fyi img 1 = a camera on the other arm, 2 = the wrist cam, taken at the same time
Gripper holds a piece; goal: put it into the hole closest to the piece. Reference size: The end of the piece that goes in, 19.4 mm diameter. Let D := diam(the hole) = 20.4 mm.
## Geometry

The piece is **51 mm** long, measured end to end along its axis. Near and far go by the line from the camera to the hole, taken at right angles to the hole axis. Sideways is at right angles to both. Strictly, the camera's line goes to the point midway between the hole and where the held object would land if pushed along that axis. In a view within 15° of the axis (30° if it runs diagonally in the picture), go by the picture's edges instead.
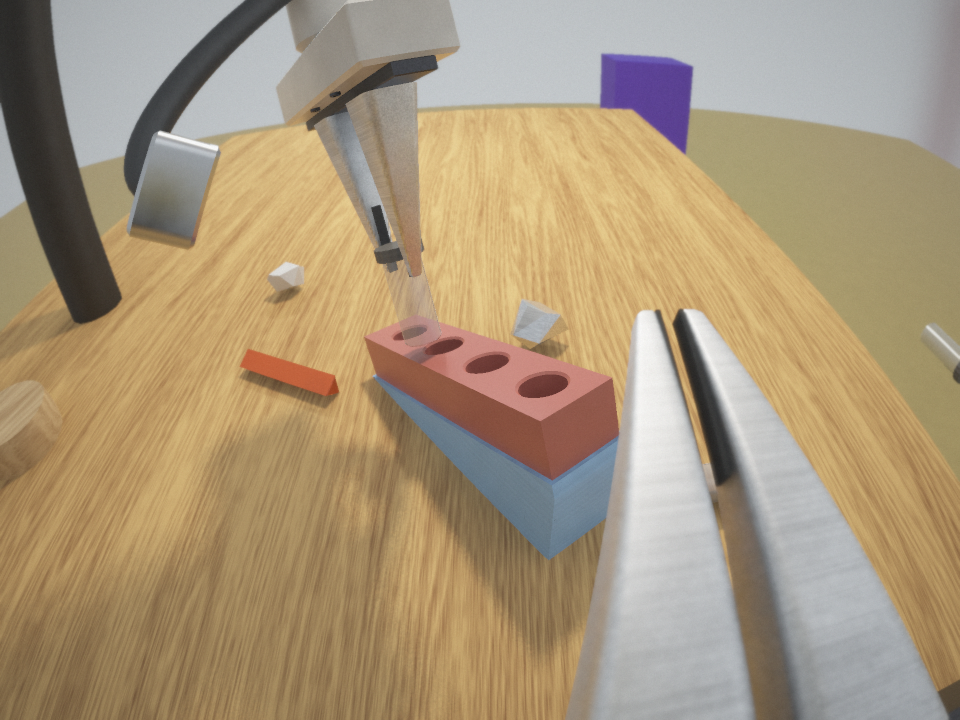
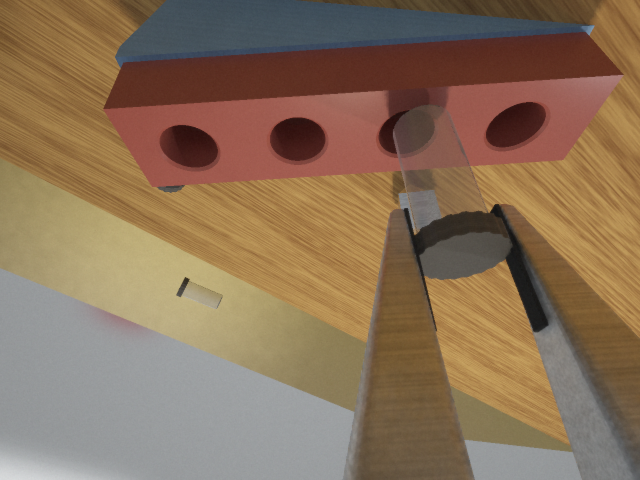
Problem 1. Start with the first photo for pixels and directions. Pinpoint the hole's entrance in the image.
(443, 345)

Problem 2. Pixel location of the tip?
(423, 339)

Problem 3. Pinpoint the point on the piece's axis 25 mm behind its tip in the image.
(410, 293)

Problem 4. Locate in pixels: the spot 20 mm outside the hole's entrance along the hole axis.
(433, 309)

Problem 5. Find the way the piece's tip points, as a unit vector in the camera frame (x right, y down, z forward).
[0.22, 0.90, 0.38]

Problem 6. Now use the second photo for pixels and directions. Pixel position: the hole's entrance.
(406, 135)

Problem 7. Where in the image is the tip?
(421, 127)

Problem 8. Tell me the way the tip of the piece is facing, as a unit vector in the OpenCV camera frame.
[-0.05, -0.83, 0.55]

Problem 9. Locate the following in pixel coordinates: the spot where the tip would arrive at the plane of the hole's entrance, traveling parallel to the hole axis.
(417, 114)

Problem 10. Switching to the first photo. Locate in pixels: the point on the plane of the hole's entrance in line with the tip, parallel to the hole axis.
(427, 351)

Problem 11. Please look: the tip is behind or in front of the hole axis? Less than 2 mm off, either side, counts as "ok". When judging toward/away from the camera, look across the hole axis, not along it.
ok

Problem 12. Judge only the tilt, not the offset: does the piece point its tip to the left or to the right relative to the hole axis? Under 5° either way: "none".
none

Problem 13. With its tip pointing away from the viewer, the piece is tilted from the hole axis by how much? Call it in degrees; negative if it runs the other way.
0

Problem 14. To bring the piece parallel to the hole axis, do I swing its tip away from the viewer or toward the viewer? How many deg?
0°

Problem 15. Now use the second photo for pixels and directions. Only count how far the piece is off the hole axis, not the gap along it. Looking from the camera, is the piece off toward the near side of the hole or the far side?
Near side

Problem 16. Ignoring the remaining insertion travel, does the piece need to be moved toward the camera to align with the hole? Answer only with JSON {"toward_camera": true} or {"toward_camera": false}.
{"toward_camera": false}
